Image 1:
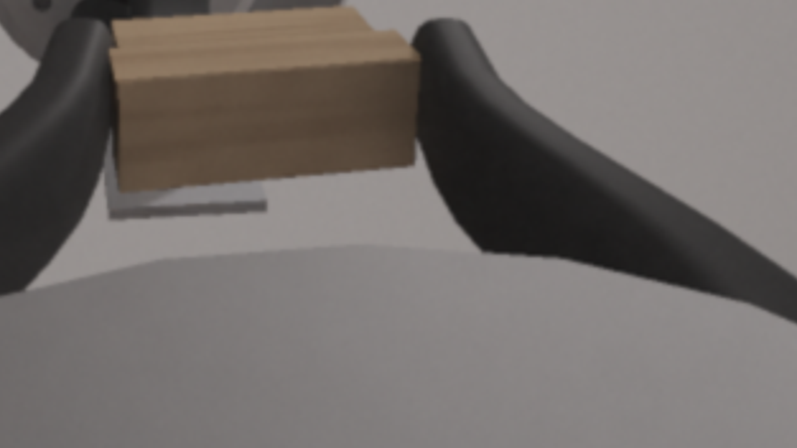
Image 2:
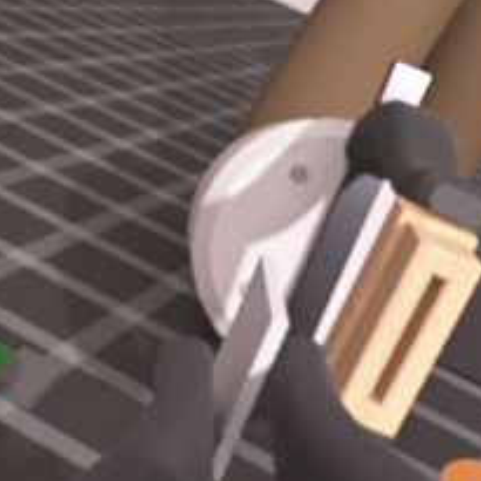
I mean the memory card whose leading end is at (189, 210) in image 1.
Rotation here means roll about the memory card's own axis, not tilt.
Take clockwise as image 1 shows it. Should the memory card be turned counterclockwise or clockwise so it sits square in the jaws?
clockwise

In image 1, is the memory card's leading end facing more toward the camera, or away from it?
toward

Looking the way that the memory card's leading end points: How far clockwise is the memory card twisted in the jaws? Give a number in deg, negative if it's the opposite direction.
21

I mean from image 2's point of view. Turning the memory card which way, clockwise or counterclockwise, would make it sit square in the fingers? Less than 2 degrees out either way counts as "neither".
counterclockwise

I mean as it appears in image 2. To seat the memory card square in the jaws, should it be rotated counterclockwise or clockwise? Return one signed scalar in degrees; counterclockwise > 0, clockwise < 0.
21
